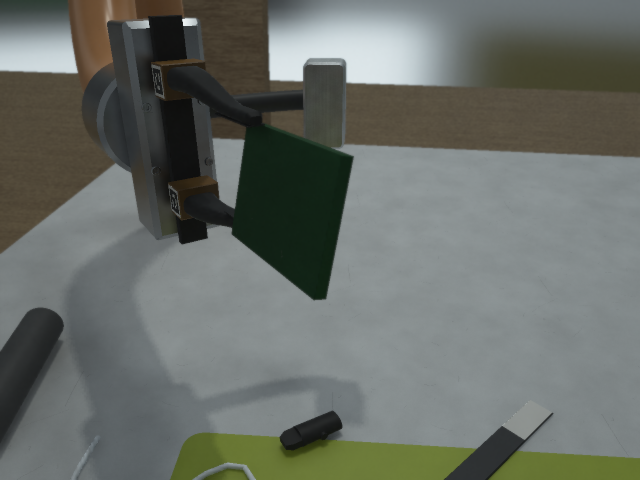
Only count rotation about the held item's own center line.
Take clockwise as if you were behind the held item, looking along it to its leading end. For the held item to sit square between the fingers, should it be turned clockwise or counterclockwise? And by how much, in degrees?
14° clockwise
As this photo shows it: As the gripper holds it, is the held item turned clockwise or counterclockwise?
clockwise
